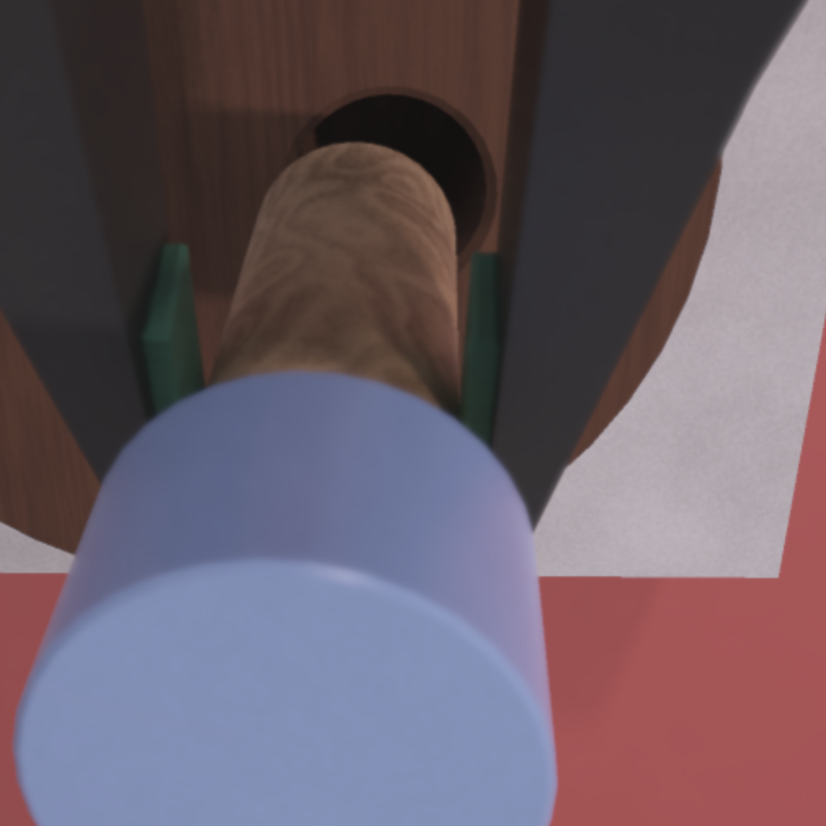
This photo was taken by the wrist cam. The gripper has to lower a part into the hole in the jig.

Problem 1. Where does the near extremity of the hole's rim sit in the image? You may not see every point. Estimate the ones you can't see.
(400, 98)
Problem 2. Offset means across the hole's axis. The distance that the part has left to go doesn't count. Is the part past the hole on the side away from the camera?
Yes
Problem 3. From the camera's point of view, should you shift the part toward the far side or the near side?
The near side
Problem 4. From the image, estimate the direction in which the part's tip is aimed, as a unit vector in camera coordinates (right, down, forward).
[0.07, -0.57, 0.82]
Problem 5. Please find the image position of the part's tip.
(356, 235)
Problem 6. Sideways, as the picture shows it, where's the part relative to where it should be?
Too far left
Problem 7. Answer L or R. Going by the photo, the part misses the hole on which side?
L
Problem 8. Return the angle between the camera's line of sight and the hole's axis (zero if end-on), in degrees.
20
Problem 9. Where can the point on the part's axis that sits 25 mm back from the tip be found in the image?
(343, 328)
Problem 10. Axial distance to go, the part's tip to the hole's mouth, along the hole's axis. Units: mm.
7.1 mm
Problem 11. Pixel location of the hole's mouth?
(388, 196)
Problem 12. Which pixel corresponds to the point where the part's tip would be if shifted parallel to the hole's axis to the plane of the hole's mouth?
(359, 212)
